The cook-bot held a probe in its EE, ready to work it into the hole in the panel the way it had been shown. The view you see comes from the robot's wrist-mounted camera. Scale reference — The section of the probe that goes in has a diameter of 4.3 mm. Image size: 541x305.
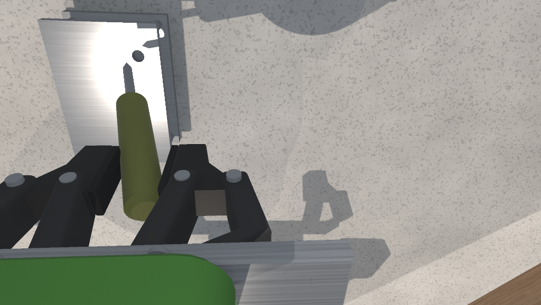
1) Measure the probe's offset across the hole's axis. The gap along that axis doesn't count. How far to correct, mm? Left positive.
-1.2 mm
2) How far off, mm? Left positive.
1.2 mm
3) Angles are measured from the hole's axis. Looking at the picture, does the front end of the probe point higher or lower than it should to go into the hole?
higher
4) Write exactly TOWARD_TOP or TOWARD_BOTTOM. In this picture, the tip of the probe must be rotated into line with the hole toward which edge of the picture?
TOWARD_BOTTOM
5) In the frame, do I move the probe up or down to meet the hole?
down
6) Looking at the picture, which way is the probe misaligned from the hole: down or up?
Up
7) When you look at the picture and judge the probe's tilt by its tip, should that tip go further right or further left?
The tip should go further right.
